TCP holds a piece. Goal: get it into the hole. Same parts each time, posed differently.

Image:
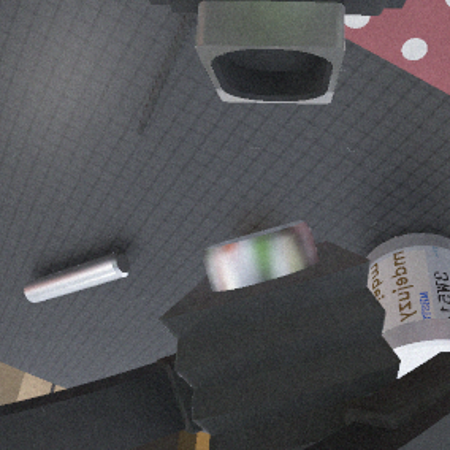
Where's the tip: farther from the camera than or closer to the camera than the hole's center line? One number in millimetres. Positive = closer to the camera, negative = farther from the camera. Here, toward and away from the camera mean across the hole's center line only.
3
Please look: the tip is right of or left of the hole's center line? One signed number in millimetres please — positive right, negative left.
-2
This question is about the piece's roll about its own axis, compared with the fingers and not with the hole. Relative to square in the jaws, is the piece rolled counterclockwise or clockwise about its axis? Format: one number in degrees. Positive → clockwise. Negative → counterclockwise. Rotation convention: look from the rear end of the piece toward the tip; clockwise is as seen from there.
-31
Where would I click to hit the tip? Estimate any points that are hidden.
[255, 234]
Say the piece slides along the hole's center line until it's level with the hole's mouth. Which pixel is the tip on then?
[260, 74]

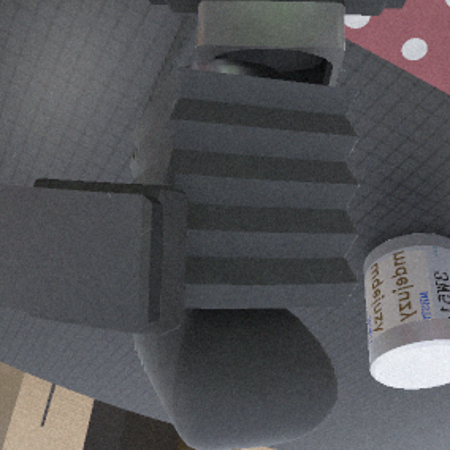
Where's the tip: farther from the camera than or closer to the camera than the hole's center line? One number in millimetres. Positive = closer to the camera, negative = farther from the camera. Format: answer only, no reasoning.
-1
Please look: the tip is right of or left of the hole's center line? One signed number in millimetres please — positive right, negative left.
-10
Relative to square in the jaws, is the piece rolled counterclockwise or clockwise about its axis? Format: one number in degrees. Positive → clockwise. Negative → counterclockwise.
29
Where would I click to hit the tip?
[221, 83]
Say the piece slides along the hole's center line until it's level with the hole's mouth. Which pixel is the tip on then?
[222, 78]

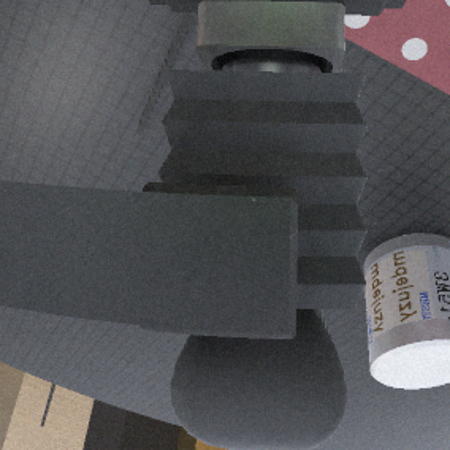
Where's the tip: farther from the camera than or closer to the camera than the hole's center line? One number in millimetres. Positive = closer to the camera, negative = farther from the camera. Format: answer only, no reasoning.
0
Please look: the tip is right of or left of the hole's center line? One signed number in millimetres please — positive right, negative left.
0
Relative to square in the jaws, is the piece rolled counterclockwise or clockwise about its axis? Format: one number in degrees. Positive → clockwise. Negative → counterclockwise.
0
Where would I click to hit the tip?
[273, 82]
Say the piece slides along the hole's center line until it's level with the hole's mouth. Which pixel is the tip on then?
[273, 79]

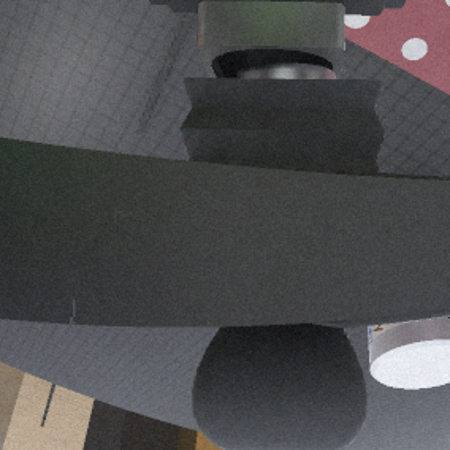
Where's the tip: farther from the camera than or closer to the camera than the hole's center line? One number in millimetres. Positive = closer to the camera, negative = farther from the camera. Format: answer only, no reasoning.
0
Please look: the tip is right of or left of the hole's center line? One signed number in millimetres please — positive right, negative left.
3
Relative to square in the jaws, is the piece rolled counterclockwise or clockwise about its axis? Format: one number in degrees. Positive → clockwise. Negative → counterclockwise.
-28
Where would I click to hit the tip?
[286, 86]
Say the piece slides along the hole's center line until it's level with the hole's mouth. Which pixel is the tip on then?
[287, 79]

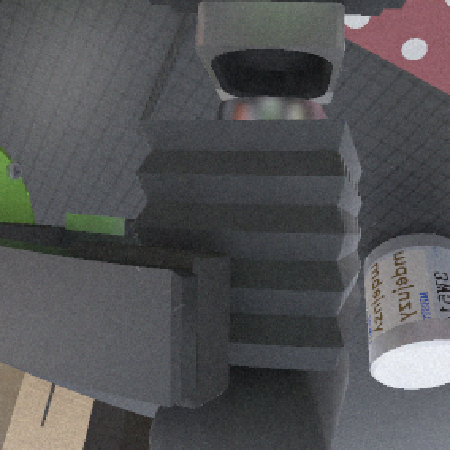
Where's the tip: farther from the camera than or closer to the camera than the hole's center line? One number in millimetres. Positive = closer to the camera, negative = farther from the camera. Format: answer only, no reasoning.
3
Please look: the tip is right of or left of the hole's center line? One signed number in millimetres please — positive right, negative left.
1
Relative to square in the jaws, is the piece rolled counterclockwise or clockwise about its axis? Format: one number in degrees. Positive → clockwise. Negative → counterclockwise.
8
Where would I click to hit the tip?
[278, 117]
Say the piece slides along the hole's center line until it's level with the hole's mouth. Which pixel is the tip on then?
[279, 74]

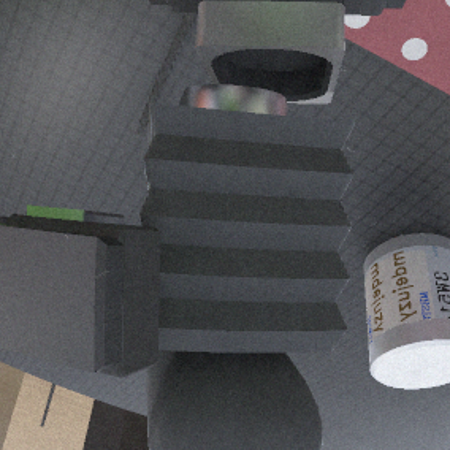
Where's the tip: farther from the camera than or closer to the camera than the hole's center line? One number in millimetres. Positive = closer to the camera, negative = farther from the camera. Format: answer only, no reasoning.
2
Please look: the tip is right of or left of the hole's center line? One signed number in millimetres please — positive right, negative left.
-8
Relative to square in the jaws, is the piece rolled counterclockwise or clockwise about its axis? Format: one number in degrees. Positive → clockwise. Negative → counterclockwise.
29
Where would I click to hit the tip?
[228, 103]
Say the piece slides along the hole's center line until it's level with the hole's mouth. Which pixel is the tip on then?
[229, 74]

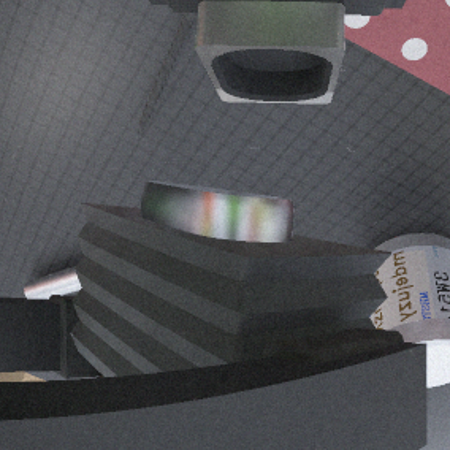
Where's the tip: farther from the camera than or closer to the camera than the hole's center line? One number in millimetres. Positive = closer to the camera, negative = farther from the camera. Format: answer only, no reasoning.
4
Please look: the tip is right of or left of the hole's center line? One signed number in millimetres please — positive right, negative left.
-10
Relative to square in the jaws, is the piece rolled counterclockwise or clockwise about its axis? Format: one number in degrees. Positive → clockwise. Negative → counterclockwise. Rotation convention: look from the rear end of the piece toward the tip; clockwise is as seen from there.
-4
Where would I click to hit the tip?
[214, 190]
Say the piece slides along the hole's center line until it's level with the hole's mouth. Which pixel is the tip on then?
[220, 71]
